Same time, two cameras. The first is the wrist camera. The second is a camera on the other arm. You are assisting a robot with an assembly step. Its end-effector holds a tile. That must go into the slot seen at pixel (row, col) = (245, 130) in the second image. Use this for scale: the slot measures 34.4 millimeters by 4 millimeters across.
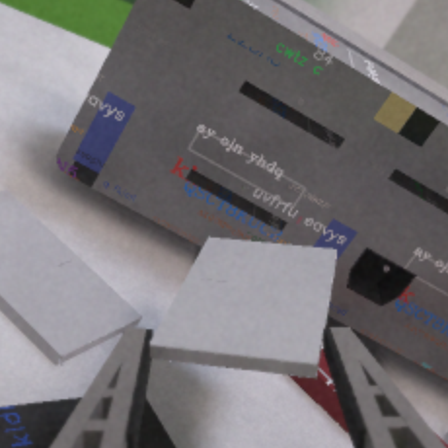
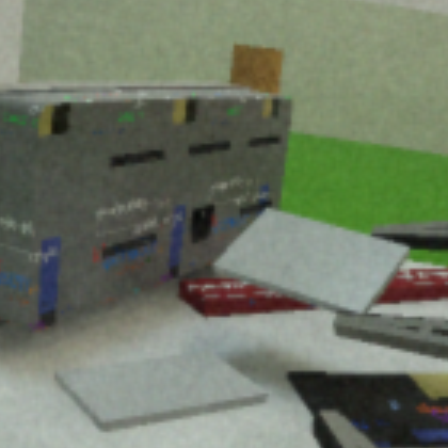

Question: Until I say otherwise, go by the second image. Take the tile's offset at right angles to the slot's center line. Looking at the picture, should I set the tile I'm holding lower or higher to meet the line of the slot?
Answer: lower

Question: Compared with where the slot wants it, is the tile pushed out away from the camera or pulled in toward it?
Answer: Pushed out

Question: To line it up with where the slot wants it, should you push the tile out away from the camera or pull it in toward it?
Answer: Pull in

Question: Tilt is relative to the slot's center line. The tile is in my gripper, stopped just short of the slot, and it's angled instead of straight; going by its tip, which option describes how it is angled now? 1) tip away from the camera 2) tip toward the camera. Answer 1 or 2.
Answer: 1

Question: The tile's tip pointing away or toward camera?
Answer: away

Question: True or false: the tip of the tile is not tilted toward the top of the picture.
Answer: False

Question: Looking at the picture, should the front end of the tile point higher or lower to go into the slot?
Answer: lower

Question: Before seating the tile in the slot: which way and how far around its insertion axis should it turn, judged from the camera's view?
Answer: clockwise 29°

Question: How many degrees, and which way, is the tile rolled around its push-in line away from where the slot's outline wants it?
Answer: 29° counterclockwise.

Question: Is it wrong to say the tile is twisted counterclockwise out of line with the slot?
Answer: No
